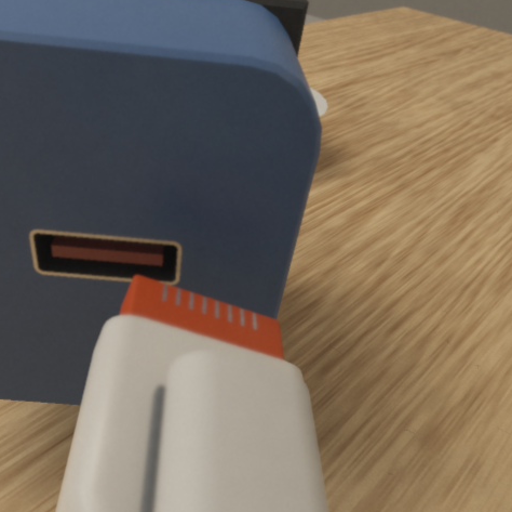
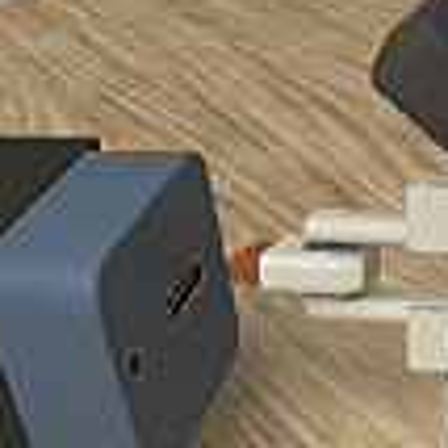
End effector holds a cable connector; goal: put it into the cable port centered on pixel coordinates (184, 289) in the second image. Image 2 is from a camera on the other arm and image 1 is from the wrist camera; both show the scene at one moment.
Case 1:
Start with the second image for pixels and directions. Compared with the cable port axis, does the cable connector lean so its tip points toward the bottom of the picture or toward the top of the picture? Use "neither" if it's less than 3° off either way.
neither

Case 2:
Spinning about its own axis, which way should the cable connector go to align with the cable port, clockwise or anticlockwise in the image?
It should go anticlockwise.

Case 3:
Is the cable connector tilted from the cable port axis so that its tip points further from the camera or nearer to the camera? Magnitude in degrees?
Nearer, 1°

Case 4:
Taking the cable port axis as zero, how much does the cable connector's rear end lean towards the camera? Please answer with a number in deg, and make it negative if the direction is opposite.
-1

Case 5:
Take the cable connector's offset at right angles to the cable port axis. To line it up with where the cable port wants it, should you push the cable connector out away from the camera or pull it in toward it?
Pull in
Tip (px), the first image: [201, 314]
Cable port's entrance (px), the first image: [106, 258]
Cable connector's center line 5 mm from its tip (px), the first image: [200, 337]
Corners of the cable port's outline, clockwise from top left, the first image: [32, 232], [178, 244], [175, 282], [38, 271]
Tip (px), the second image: [243, 260]
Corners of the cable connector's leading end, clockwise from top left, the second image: [228, 257], [256, 238], [257, 262], [229, 282]
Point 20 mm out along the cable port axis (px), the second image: [246, 292]
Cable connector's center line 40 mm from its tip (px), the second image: [369, 267]
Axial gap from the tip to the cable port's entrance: 12.9 mm
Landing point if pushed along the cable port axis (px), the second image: [204, 258]
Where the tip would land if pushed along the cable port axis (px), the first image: [202, 265]
